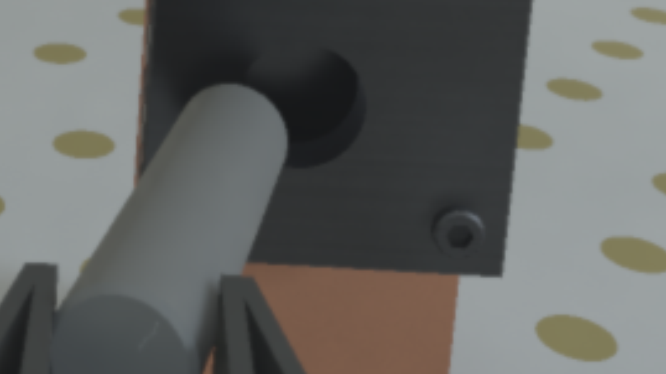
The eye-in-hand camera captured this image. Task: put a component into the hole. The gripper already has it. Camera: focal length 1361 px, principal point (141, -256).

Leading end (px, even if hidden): (233, 136)
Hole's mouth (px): (300, 106)
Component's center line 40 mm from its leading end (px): (135, 332)
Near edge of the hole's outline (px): (288, 44)
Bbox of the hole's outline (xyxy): [234, 43, 366, 168]
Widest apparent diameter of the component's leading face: 101 px
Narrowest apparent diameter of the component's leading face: 92 px
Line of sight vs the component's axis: 22 degrees
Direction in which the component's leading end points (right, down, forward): [0.24, -0.07, 0.97]
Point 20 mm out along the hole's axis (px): (325, 201)
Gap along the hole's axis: 4.7 mm
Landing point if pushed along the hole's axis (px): (230, 116)

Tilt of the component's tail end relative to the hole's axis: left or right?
Left

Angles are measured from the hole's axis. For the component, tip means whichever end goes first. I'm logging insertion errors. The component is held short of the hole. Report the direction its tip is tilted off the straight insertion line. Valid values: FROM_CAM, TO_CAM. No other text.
FROM_CAM

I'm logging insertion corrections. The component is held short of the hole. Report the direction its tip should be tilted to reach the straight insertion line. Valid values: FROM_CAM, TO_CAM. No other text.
TO_CAM

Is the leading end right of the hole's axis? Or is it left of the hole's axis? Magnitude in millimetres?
Left, 7.3 mm

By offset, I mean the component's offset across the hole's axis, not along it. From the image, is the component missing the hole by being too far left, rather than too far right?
Yes
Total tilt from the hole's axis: 14 degrees
